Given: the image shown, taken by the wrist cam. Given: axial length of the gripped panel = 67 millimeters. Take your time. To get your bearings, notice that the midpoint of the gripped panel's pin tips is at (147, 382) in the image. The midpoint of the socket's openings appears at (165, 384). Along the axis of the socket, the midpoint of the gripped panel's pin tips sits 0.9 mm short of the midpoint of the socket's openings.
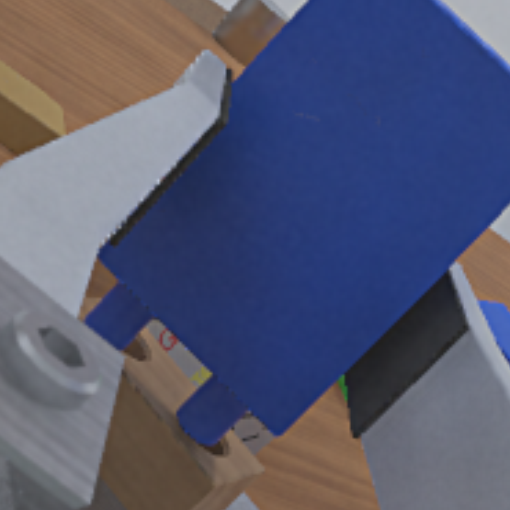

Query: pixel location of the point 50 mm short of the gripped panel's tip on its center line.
(387, 130)
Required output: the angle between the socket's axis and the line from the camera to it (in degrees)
67.2 degrees
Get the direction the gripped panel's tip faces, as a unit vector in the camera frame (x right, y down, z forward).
[-0.66, 0.72, 0.19]
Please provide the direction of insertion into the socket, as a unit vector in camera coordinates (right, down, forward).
[-0.66, 0.72, 0.19]
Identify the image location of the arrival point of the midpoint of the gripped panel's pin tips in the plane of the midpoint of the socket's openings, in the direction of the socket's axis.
(143, 386)
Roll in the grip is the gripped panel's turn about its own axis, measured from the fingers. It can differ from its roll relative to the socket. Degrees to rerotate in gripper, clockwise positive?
-18.6°
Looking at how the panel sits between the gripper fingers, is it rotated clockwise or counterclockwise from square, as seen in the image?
Clockwise
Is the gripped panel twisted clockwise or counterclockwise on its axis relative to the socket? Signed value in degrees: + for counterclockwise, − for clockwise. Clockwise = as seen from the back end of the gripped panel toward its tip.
13.3
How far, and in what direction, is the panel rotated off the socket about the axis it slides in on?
13.3 degrees counterclockwise
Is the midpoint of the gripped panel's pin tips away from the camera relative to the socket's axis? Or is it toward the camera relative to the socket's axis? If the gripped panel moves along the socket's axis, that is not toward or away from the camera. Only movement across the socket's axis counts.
toward
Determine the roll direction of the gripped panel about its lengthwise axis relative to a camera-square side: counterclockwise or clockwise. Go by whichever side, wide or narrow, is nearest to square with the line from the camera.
clockwise
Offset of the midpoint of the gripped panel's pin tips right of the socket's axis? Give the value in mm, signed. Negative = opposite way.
-2.1
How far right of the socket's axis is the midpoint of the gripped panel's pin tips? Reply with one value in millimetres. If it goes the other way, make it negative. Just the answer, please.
-2.1
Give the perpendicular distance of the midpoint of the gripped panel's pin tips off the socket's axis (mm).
6.6 mm
